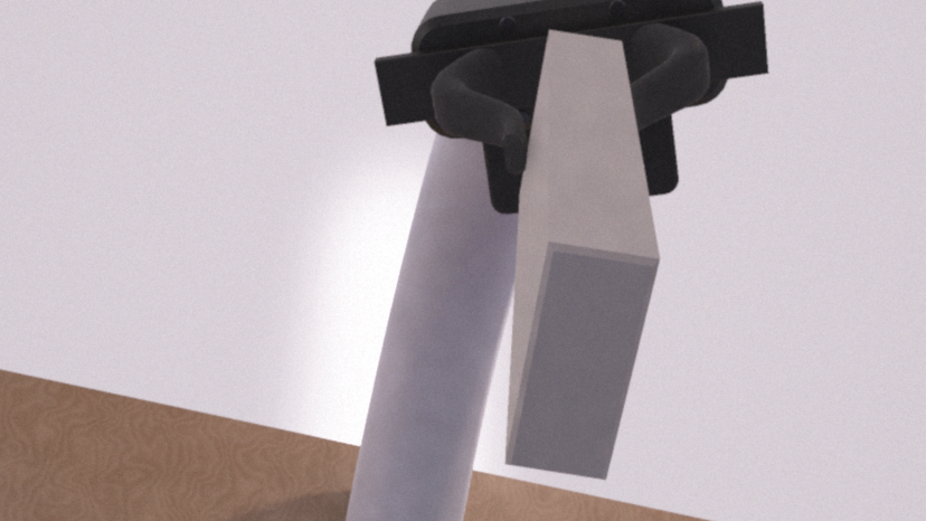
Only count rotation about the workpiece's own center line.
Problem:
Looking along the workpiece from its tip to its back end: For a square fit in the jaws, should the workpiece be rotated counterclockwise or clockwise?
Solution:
Counterclockwise
